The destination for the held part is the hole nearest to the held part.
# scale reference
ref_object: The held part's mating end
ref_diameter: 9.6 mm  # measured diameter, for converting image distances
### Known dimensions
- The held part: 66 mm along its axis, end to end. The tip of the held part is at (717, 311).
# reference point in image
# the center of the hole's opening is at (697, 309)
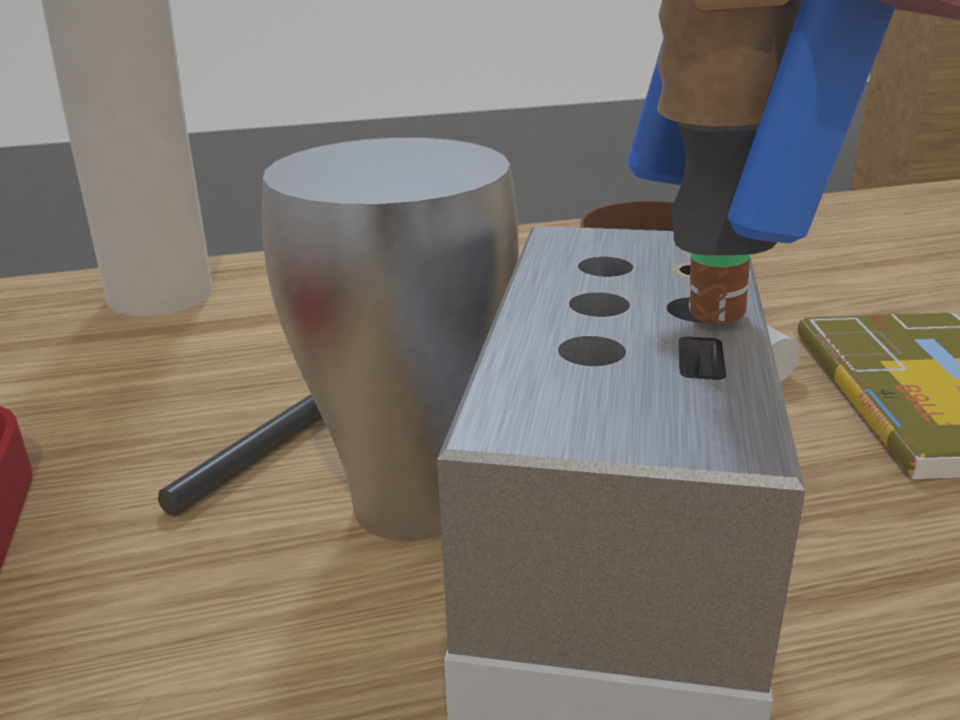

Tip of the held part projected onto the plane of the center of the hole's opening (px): (716, 315)

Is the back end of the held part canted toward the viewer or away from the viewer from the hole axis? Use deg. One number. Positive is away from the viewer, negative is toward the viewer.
-4

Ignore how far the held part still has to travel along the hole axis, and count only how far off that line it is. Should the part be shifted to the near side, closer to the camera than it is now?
No

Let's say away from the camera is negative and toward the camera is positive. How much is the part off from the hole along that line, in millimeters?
+2.0 mm

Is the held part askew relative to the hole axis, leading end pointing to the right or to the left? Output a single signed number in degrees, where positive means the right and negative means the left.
3

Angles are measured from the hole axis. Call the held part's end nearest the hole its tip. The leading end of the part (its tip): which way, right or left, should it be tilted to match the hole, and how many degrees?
Left, 3°
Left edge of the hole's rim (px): (666, 306)
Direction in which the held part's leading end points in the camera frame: [0.09, 0.86, 0.51]
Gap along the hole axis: 0.9 mm
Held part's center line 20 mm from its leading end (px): (723, 201)
